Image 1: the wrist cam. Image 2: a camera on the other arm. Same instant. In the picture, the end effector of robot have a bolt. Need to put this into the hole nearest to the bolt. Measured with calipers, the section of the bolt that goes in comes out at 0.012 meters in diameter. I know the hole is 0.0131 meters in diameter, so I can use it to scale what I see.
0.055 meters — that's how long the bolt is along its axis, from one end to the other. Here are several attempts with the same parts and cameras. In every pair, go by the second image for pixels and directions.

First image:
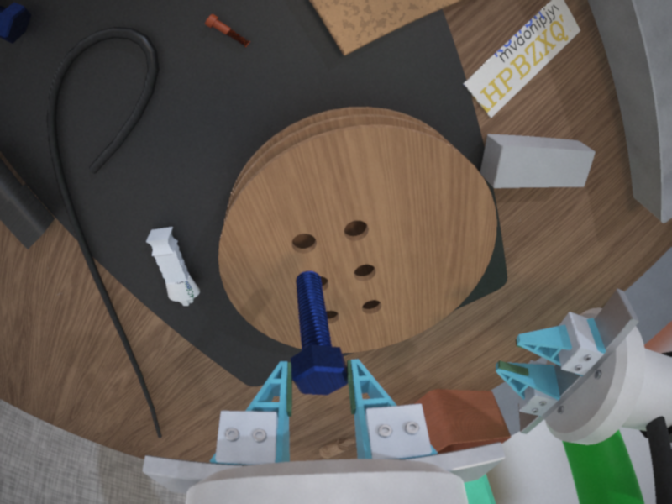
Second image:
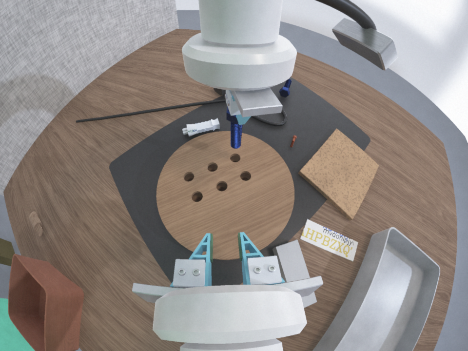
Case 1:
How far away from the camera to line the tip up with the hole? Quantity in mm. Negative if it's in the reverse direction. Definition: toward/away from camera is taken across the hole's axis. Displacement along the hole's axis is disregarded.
0.2

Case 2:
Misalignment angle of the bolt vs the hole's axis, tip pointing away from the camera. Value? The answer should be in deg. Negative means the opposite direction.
0

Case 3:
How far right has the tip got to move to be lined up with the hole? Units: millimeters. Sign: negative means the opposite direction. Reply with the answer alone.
0.3

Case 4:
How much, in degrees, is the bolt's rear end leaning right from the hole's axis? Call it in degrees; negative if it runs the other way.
0
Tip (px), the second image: (235, 144)

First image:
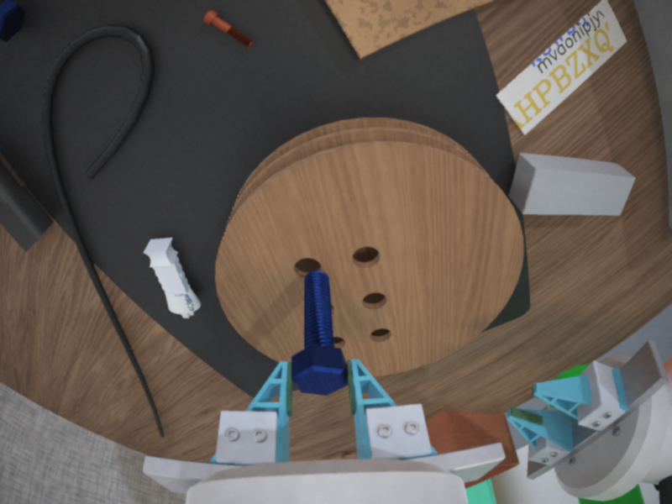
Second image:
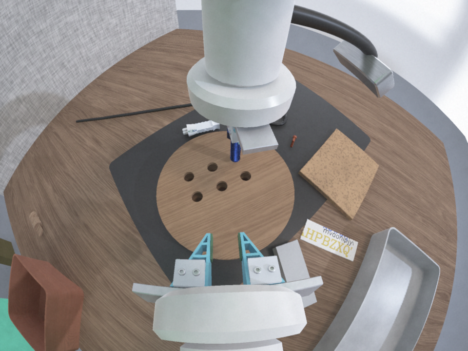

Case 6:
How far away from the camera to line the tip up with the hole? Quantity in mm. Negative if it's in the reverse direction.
4.4

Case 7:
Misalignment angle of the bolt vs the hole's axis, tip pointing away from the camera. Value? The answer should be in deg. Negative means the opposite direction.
1

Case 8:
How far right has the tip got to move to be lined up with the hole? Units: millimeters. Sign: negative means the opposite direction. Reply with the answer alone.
0.3

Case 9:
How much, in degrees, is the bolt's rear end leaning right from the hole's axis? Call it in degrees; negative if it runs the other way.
1
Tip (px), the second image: (235, 158)

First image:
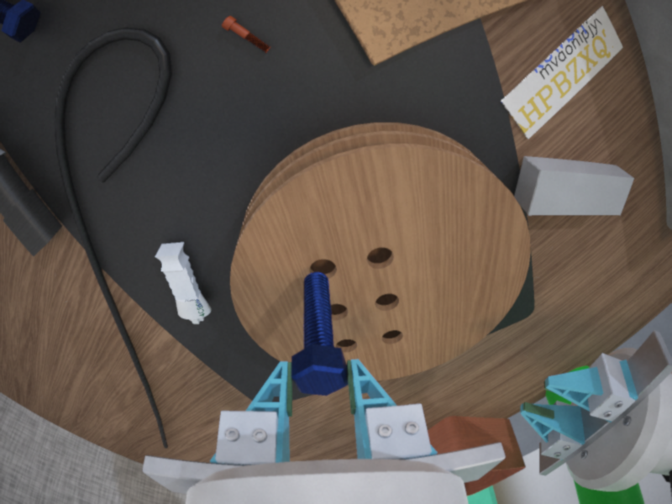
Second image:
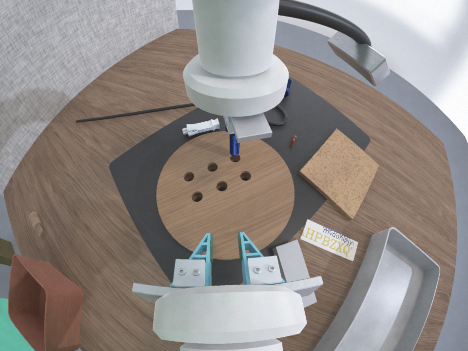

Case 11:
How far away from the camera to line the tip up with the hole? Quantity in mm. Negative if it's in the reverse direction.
-3.2

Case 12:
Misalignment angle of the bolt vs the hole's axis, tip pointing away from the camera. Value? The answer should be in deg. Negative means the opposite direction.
0

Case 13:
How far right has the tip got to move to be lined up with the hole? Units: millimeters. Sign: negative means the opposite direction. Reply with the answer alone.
1.4

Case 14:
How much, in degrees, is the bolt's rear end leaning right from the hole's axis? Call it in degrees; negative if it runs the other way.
0
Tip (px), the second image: (234, 152)

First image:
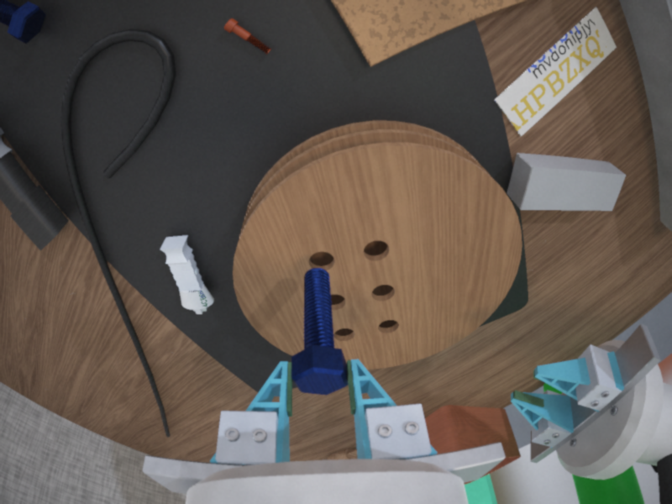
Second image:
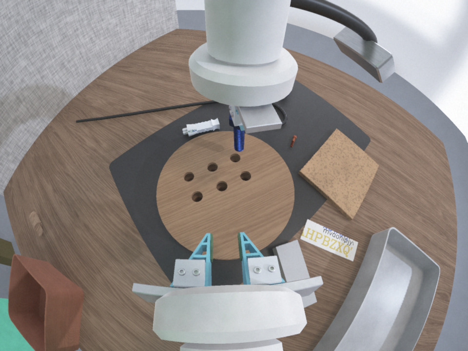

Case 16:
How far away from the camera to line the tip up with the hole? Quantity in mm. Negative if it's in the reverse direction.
-4.0

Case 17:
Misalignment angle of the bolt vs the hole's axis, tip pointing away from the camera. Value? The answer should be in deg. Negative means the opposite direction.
1

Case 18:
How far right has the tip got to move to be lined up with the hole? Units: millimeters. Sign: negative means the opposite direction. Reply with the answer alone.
-3.8

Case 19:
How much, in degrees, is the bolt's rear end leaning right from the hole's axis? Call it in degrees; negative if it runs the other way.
-2
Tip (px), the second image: (239, 147)
